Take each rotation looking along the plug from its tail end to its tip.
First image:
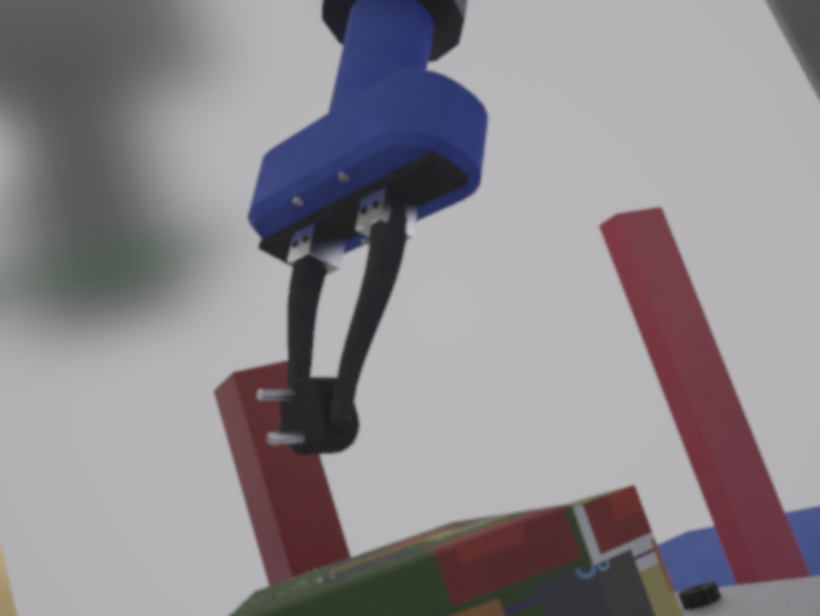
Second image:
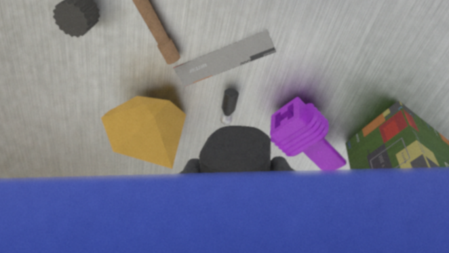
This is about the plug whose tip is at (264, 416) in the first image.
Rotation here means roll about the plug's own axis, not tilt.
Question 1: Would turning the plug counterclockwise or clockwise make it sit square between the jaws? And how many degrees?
Counterclockwise, 13°
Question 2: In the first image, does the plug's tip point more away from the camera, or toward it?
Toward
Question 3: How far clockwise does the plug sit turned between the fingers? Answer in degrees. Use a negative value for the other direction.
13
